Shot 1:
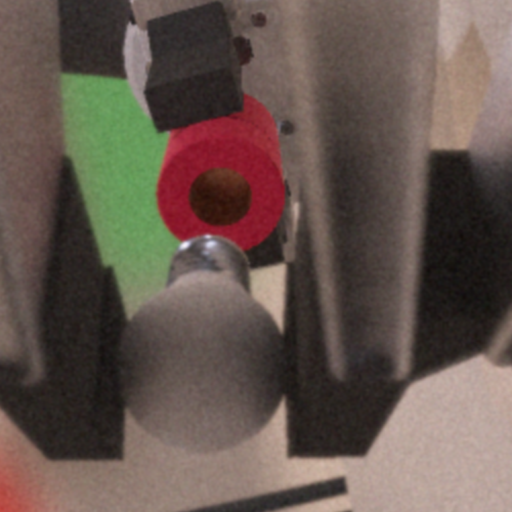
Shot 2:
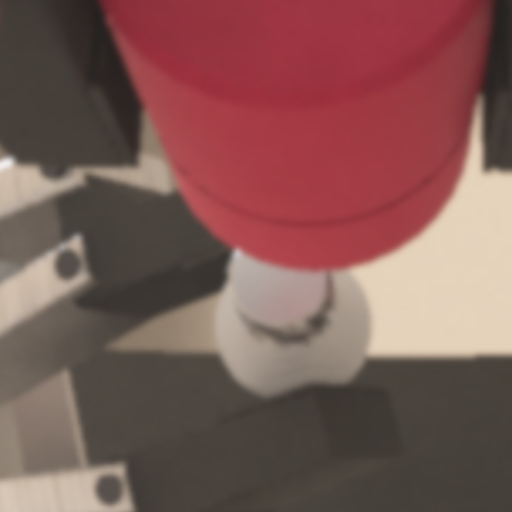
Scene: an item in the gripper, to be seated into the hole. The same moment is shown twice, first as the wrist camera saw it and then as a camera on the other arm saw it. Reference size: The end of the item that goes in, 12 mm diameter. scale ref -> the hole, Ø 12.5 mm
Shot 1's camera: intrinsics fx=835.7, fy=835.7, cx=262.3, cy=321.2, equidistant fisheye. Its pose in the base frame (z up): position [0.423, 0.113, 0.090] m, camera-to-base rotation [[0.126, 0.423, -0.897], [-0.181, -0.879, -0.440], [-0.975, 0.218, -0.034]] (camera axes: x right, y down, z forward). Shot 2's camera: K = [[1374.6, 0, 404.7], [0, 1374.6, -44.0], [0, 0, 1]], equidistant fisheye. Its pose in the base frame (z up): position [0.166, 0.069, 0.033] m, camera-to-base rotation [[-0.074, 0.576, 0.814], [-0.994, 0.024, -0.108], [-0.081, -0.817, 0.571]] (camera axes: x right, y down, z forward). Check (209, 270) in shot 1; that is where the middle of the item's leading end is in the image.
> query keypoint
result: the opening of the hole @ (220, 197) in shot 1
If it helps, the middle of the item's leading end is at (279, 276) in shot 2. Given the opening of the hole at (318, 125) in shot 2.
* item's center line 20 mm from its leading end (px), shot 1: (204, 344)
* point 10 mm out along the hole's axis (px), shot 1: (219, 217)
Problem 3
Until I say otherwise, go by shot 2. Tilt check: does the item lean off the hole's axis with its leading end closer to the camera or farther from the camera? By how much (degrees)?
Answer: 0 degrees
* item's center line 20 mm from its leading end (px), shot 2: (291, 316)
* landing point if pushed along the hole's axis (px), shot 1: (218, 165)
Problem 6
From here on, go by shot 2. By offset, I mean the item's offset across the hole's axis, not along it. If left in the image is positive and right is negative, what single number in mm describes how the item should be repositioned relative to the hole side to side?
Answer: -6.6 mm
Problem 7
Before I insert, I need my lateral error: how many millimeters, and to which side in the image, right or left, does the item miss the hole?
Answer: 6.6 mm, left
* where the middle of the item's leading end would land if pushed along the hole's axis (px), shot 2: (240, 140)
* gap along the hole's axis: 44.4 mm
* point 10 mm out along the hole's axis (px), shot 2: (323, 165)
